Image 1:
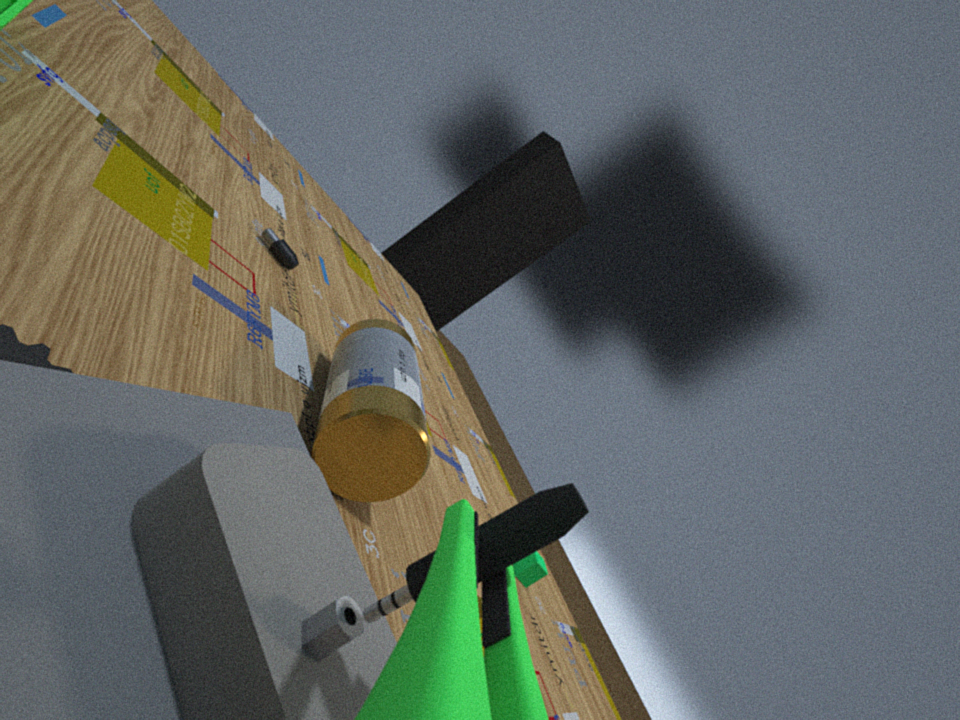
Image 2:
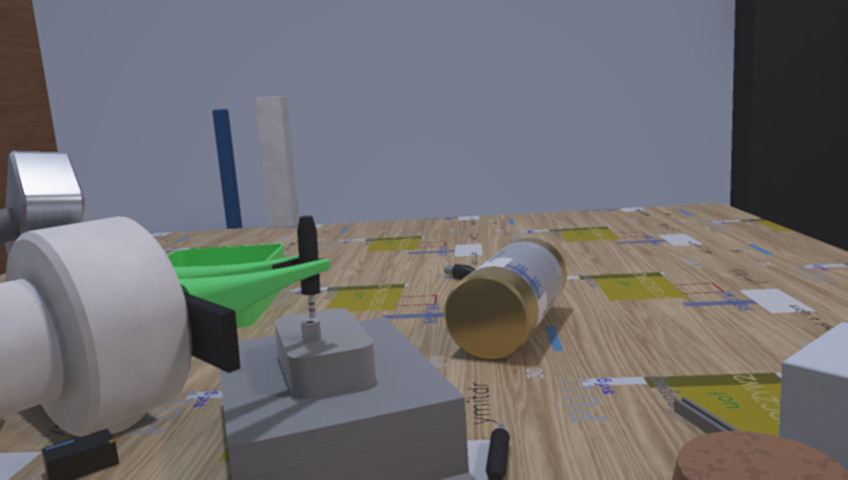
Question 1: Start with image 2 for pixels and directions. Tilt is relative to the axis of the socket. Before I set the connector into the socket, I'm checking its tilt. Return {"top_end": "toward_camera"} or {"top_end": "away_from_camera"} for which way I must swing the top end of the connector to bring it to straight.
{"top_end": "away_from_camera"}

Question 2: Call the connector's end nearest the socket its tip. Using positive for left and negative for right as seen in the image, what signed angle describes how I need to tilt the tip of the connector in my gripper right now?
-2.0°

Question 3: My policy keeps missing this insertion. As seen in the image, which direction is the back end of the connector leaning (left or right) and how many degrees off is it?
Right, 2.0 degrees

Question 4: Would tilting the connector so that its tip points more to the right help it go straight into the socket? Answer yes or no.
yes

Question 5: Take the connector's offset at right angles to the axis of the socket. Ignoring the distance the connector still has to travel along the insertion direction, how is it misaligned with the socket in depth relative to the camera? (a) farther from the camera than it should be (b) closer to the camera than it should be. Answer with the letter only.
b

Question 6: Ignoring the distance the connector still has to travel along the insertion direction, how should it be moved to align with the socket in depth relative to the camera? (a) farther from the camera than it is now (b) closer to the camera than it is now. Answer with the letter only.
a

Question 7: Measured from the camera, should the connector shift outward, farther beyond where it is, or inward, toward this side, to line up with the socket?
Outward

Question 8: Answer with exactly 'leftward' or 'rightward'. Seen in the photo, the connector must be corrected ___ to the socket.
leftward

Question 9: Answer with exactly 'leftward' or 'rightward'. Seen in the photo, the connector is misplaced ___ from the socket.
rightward

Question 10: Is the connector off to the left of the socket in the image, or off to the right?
It's off to the right.
